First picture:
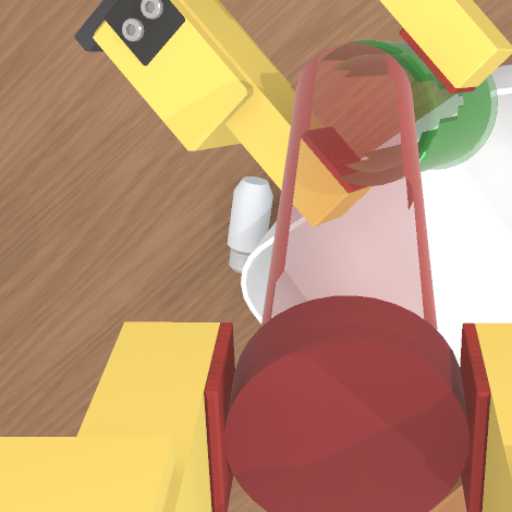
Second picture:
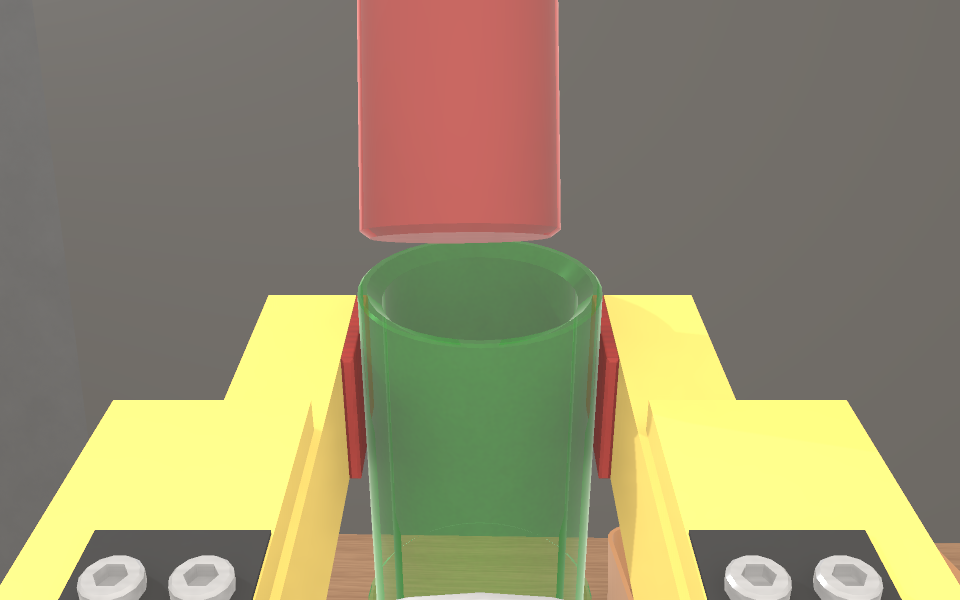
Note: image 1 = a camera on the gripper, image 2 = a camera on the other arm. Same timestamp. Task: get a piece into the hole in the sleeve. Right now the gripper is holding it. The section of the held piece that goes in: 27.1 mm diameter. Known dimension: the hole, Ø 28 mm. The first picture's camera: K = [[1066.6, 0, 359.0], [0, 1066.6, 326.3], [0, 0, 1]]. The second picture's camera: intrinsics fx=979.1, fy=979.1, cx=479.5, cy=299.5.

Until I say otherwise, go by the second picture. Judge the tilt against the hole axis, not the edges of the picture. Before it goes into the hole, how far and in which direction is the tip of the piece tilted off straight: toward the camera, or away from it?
27° toward the camera
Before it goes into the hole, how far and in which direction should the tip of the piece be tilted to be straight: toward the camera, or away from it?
27° away from the camera
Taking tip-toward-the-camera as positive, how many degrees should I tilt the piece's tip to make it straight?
-27 degrees
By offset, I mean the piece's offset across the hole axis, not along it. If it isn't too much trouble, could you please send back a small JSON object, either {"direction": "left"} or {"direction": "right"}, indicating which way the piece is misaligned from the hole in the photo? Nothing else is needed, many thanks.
{"direction": "left"}
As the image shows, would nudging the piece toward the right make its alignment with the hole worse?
No
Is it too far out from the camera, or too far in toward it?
Too far in toward the camera, 3.0 mm.
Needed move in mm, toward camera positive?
-3.0 mm
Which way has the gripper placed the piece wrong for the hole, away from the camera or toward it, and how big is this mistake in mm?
Toward the camera, 3.0 mm.
